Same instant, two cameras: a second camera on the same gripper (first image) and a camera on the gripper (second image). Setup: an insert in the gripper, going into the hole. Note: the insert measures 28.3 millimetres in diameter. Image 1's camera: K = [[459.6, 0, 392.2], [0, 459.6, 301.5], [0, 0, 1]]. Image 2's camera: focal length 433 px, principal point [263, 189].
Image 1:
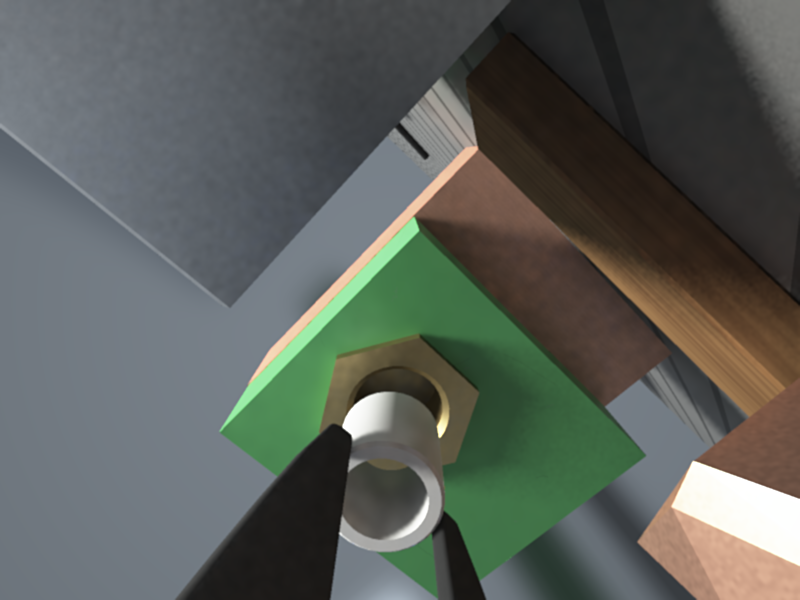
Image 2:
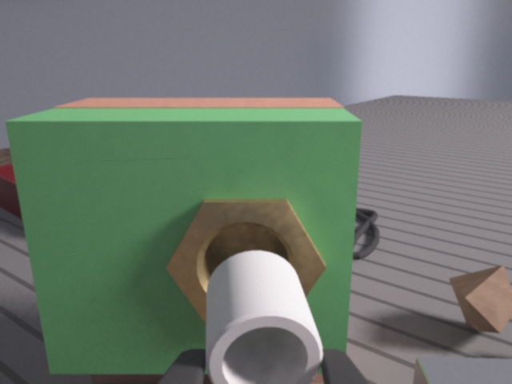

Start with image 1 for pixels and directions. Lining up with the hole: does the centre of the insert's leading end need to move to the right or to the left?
Right
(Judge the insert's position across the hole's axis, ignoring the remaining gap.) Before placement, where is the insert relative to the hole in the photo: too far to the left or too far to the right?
It's too far to the left.
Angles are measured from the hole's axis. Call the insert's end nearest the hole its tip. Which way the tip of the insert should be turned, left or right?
It should be turned to the left.
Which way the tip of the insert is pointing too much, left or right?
It points too much to the right.
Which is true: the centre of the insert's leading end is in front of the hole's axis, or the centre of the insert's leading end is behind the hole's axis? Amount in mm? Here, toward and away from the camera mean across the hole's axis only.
In front, 1.7 mm
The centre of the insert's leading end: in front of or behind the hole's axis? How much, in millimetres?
In front, 1.7 mm
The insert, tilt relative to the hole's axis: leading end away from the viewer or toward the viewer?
Away
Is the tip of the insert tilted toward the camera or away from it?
away
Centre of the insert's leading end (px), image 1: [390, 437]
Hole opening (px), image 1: [397, 412]
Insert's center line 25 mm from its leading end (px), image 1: [384, 487]
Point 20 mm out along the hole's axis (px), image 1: [398, 450]
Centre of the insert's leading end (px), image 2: [253, 292]
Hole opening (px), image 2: [246, 268]
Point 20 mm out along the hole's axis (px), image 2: [243, 299]
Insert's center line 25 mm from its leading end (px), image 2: [263, 348]
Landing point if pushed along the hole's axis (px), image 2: [254, 266]
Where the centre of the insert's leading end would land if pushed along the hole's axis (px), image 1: [390, 408]
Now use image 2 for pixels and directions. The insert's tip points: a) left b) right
a
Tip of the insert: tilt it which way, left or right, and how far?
7° to the right
